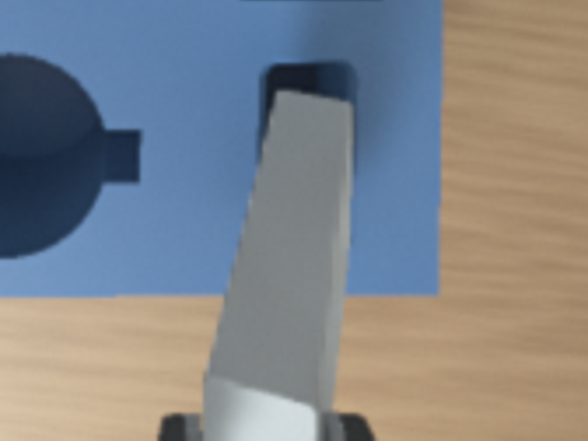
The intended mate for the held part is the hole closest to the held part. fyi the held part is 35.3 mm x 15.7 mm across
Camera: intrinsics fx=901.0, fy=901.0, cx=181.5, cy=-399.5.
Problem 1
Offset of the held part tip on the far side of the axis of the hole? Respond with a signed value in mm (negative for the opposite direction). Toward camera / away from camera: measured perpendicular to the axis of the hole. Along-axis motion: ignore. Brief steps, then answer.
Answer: Tip at (312, 175), hole at (307, 156)
Gap along the axis ≈ 7.4 mm
Pushed straight in, it lands at (306, 154)
Its miss has a component of 2.5 px to the near side
Scale that way ≈ 4.76 px/mm
Offset = 2.5 / 4.76 = 0.5 mm
Answer: -0.5
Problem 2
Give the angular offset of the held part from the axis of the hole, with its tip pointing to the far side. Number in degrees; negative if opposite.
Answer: -3
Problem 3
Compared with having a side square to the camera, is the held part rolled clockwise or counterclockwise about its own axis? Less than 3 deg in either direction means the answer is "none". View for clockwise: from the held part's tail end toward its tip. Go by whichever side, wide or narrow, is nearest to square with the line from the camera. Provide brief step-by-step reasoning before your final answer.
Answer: Across its tip, its midline runs from (274, 167) to (351, 183)
Square to the camera, that would run from (274, 163) to (350, 187)
So it's rolled about 7° counterclockwise
Answer: Counterclockwise
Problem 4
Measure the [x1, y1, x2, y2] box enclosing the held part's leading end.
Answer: [272, 88, 354, 263]
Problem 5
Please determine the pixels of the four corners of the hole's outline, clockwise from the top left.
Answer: (267, 67), (349, 67), (346, 246), (263, 246)
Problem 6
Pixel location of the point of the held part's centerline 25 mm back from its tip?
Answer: (295, 277)
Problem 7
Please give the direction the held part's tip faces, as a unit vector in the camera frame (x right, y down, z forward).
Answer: [0.26, -0.11, 0.96]
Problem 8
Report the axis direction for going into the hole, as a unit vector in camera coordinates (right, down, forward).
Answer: [-0.04, 0.03, 1.00]
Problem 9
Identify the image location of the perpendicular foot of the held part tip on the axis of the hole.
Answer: (313, 178)
